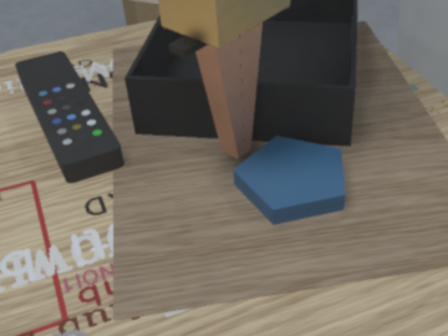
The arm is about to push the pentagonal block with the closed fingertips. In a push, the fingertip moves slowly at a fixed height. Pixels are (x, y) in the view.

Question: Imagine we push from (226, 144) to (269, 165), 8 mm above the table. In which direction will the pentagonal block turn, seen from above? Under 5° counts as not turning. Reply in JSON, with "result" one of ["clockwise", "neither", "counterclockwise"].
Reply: {"result": "neither"}

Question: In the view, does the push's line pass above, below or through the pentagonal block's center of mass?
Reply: Through it

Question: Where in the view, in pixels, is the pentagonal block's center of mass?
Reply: (293, 178)

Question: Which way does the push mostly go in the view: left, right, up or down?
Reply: right
